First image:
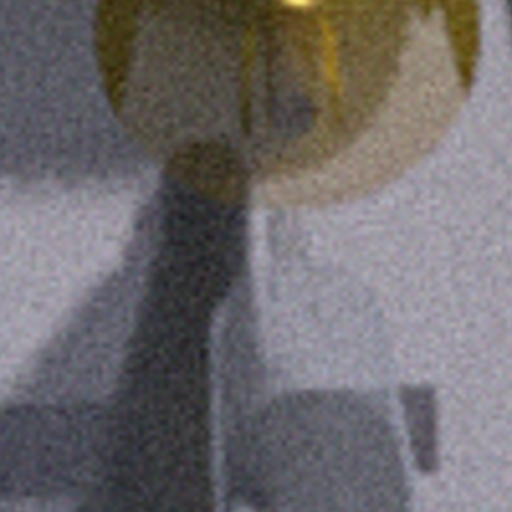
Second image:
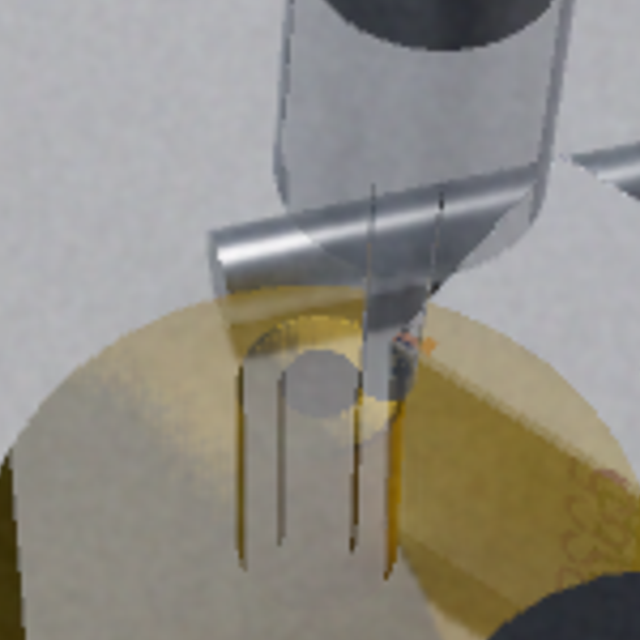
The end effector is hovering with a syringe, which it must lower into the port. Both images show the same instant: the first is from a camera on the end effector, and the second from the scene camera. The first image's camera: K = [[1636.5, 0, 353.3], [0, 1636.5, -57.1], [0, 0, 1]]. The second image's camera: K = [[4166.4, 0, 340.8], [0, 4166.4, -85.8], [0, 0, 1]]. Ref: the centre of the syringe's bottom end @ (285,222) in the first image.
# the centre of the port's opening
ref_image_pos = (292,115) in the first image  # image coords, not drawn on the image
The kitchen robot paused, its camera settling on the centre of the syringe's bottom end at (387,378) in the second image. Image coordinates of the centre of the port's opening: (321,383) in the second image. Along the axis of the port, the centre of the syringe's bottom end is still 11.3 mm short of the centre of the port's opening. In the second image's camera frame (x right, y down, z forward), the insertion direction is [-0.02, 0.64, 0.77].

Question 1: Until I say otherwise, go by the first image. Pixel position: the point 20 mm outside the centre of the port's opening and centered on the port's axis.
(294,192)

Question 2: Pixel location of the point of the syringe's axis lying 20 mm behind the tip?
(296,316)

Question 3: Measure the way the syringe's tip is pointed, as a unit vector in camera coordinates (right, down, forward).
[-0.09, -0.32, 0.94]

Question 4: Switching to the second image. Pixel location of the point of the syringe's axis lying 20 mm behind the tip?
(407,199)

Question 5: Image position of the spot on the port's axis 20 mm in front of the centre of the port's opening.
(324,218)

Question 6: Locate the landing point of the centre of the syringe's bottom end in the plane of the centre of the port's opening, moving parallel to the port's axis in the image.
(383,468)

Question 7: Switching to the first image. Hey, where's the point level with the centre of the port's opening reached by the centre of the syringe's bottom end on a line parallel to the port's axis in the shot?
(284,178)

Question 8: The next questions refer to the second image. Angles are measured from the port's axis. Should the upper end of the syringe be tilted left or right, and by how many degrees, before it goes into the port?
Left, 2 degrees

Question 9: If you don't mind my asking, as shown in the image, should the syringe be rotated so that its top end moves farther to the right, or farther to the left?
Its top end should move 2° farther to the left.

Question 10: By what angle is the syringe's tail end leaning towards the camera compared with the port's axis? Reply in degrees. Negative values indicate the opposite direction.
-1

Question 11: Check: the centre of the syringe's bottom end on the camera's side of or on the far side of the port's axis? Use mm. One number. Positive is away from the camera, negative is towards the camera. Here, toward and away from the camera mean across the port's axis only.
-6.9

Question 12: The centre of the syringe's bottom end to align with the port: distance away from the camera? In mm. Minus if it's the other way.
6.9

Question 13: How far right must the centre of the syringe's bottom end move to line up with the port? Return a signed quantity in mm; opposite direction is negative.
-4.6

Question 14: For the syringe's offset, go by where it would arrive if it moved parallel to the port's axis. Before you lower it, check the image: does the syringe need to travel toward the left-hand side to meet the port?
Yes
